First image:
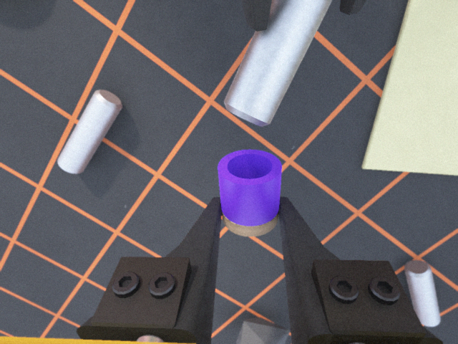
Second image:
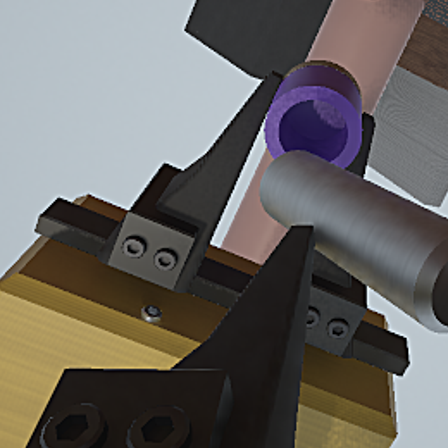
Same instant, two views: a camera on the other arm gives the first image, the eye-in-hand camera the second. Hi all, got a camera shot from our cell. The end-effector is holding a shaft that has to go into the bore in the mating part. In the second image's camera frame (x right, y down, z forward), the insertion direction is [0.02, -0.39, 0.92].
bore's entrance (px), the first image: [249, 165]
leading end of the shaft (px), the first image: [244, 117]
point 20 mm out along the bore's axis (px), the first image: [249, 110]
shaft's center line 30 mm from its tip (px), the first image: [294, 13]
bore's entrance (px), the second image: [313, 133]
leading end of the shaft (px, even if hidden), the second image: [290, 184]
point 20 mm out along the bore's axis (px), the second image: [306, 168]
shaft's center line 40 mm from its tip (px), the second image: [411, 256]
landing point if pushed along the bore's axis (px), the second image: [298, 148]
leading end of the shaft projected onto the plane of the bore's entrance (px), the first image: [245, 173]
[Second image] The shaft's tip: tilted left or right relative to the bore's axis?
left
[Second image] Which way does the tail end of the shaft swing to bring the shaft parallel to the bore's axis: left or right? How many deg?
left, 30°
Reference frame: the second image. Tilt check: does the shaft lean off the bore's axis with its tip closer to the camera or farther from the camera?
farther
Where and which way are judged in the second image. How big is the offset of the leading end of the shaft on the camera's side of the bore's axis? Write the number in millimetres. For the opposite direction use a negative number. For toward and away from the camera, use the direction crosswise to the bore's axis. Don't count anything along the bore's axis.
-4.3
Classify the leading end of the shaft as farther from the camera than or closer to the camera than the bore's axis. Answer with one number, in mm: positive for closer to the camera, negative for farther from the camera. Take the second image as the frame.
-4.3
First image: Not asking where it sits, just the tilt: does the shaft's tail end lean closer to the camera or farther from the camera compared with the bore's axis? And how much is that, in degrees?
farther, 20°
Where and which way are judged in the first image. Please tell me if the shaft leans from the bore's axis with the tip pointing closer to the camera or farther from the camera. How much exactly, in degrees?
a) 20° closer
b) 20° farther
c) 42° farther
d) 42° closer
a
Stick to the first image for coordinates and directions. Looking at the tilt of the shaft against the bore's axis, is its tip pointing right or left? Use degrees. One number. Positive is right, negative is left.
-27
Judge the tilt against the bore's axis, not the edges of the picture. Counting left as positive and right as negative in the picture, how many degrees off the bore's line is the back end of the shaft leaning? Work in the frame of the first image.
-27°
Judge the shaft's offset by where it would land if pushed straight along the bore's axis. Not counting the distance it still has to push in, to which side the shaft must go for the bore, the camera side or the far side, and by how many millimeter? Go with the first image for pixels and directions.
To the far side, 4.7 mm.
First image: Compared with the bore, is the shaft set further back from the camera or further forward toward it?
Further forward
